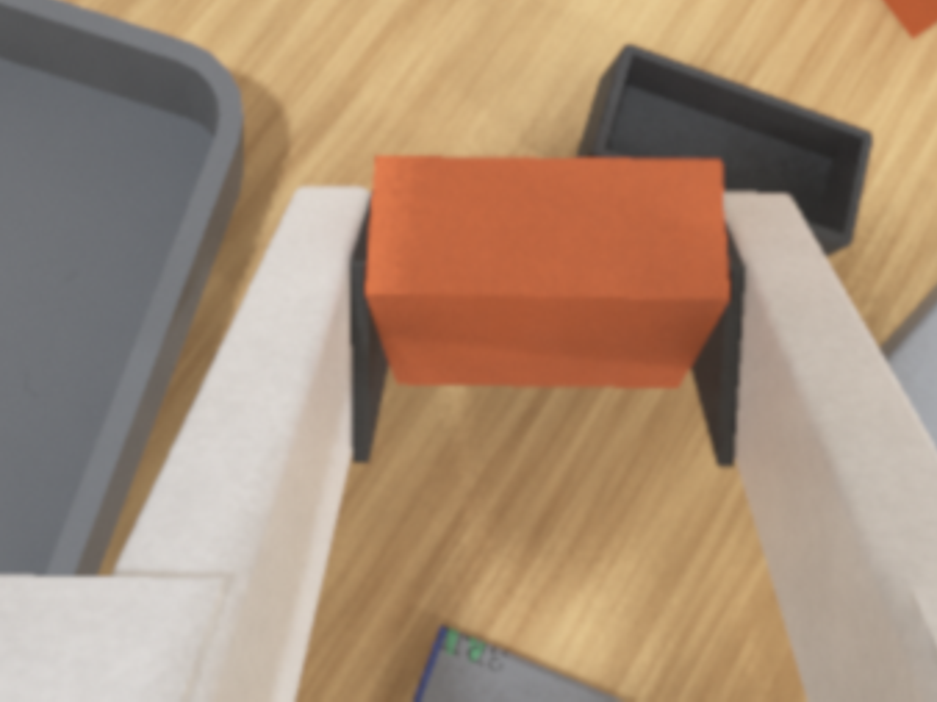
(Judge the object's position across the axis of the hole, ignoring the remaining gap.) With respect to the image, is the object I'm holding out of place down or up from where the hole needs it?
down
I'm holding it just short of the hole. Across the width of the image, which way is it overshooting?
To the left.
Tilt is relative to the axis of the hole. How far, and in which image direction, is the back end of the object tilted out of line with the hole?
10° to the left
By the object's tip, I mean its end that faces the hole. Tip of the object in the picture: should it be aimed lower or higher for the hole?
higher
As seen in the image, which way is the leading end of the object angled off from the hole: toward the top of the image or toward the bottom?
bottom
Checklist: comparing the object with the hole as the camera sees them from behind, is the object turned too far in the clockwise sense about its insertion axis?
No
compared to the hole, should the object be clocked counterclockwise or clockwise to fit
clockwise
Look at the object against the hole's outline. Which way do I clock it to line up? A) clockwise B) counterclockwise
A
